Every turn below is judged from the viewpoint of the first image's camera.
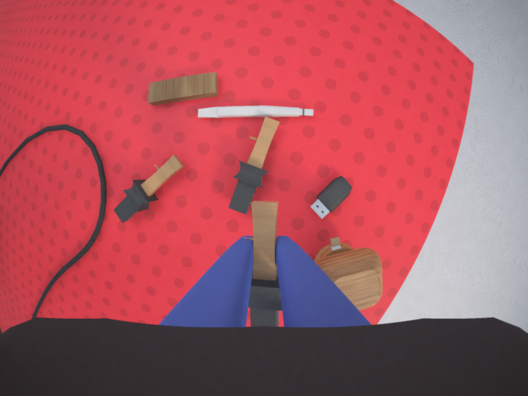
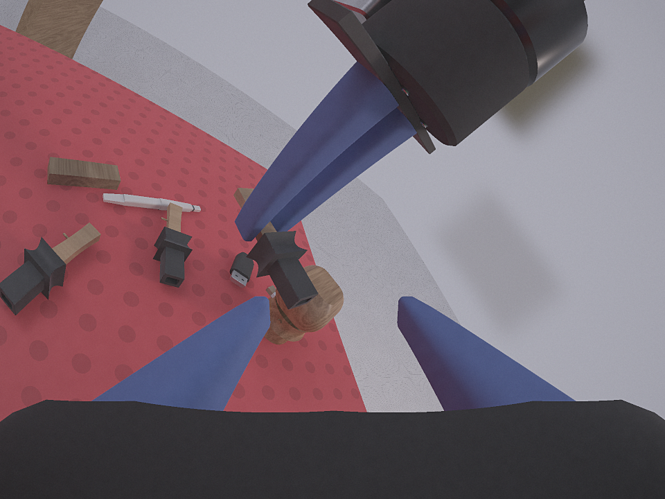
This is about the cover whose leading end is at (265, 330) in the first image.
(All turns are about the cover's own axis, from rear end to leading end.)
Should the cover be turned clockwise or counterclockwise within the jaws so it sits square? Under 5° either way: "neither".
Counterclockwise
